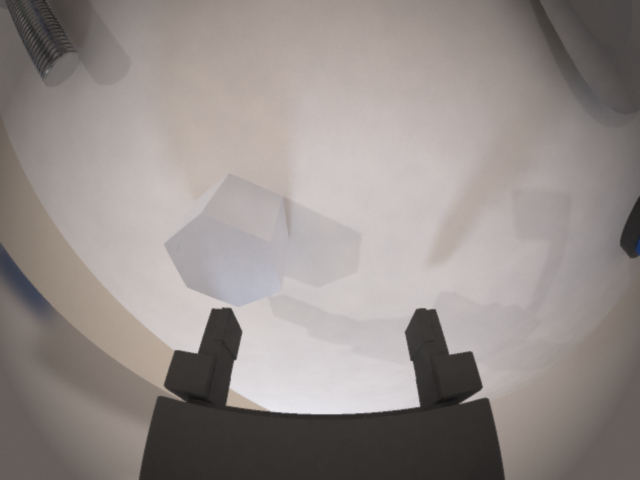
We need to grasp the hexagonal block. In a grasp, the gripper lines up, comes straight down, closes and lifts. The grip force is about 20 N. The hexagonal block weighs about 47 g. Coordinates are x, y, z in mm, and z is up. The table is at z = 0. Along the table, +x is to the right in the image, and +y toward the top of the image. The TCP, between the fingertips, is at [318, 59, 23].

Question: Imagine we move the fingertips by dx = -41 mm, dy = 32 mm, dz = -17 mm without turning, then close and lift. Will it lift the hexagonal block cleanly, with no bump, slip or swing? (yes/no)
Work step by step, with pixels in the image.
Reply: Open fingertips: [167, 255] and [339, 258]
Their height above the table: 5 mm
Way in: clear.
The fingers overlap it by 26 mm from their tips.
Width at the pads: 43 mm
Once gripped, the pads press on it head-on.
Weight: about 47 g
Center of mass: [232, 242], 17 mm horizontally from the middle of where it's gripped
The pads can hold that.
Answer: yes
